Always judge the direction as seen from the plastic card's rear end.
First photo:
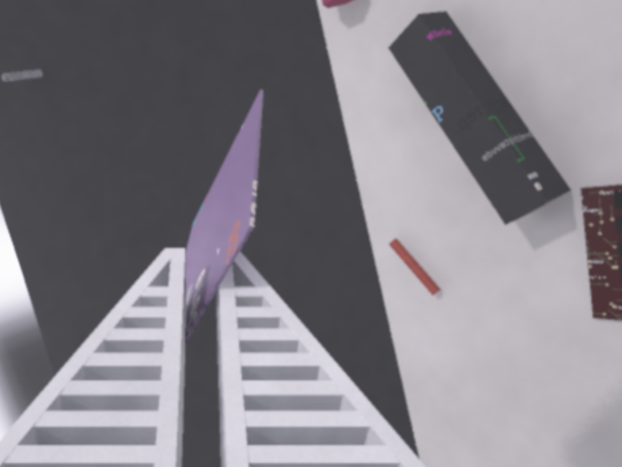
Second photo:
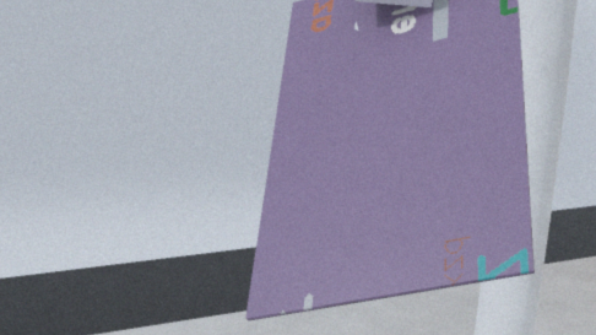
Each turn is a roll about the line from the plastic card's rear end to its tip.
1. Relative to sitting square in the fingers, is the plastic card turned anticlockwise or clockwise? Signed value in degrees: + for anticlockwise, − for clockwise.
-24
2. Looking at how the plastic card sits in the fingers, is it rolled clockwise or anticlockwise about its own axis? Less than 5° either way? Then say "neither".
Clockwise
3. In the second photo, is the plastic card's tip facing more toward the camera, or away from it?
Toward
